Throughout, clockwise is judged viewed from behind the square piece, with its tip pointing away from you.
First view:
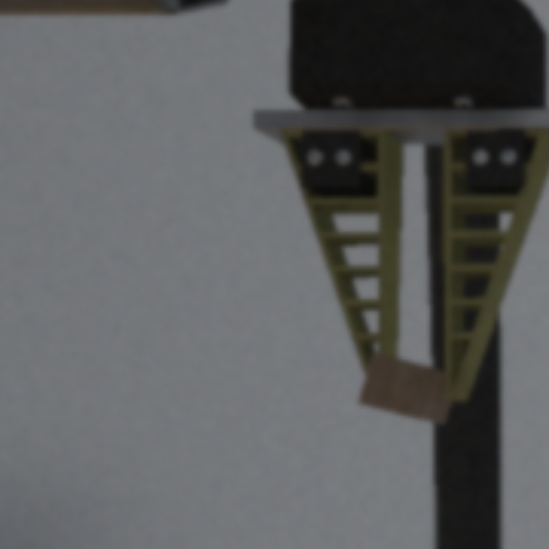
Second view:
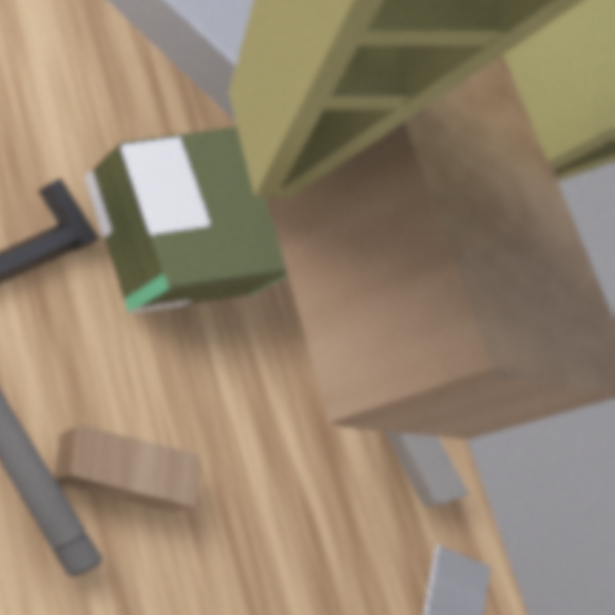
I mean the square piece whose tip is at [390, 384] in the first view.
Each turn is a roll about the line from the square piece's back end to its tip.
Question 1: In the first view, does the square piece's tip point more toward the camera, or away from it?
Toward
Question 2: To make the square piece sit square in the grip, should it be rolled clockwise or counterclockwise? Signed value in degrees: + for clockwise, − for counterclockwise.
+16
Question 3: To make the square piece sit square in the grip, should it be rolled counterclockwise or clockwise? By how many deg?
16° clockwise
